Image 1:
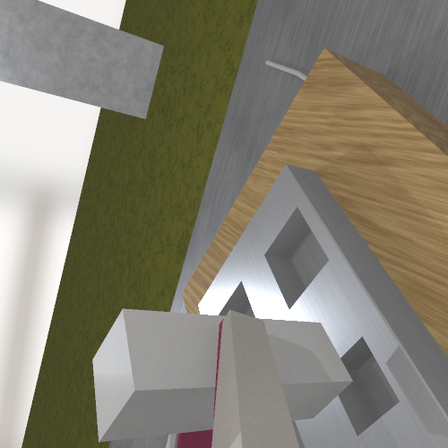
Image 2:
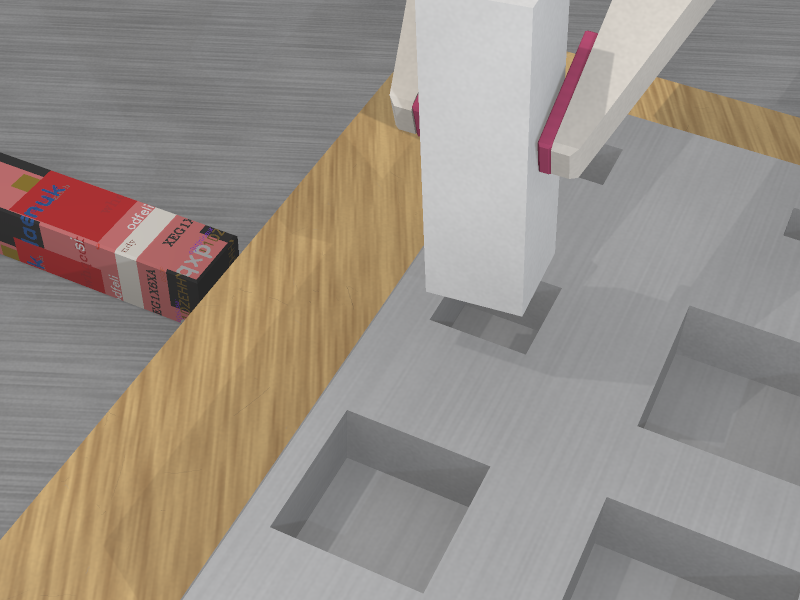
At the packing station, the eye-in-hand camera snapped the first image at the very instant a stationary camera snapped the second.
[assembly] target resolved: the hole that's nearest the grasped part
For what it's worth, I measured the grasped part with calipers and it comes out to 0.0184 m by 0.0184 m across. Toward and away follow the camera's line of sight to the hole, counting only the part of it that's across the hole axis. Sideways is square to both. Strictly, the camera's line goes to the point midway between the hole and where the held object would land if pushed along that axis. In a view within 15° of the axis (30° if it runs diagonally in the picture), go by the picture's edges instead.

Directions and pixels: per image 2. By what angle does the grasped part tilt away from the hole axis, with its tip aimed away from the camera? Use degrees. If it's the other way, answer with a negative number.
-2.1
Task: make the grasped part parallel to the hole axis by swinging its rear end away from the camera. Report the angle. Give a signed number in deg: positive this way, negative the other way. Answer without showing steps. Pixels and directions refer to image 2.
-2.1
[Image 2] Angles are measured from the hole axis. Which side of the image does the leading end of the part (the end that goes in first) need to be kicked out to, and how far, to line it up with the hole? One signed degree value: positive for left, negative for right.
4.5°
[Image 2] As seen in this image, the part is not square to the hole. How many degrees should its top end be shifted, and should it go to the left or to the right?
4.5 degrees, to the right
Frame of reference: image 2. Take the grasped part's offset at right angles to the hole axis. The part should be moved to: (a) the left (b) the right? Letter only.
b
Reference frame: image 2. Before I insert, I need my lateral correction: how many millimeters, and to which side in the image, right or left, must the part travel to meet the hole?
2 mm, right
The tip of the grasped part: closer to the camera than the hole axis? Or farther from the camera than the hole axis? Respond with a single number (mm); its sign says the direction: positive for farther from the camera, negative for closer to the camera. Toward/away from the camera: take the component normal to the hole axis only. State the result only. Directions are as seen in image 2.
-5
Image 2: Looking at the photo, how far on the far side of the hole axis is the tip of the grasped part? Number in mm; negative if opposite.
-5
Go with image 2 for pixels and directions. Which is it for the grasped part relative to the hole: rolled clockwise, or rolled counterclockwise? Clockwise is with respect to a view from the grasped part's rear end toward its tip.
Counterclockwise
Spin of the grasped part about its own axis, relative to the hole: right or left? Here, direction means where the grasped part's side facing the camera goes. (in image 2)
Right
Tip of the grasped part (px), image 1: (317, 369)
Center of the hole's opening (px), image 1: (359, 385)
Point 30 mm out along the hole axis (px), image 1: (278, 393)
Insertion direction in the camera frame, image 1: [0.85, 0.17, 0.51]
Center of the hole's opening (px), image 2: (496, 303)
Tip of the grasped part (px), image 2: (491, 272)
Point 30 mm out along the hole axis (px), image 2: (511, 185)
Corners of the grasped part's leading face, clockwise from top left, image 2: (462, 230), (555, 253), (522, 316), (425, 291)
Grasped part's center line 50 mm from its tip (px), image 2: (494, 31)
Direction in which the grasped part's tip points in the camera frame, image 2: [0.04, 0.74, 0.68]
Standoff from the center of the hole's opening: 14 mm
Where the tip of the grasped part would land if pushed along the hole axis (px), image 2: (485, 322)
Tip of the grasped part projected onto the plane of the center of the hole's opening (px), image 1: (350, 367)
